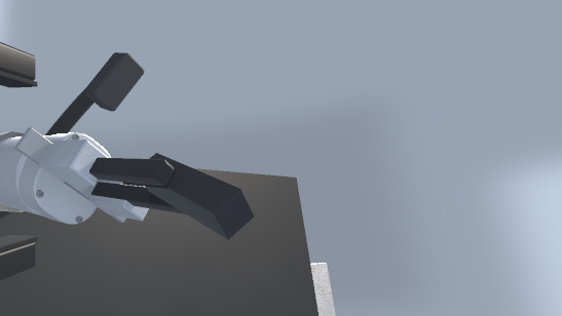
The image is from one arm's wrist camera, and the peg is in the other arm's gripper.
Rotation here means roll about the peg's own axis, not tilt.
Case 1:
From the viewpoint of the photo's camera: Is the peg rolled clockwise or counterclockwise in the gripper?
clockwise

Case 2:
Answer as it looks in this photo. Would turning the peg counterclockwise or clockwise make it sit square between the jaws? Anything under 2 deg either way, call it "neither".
counterclockwise
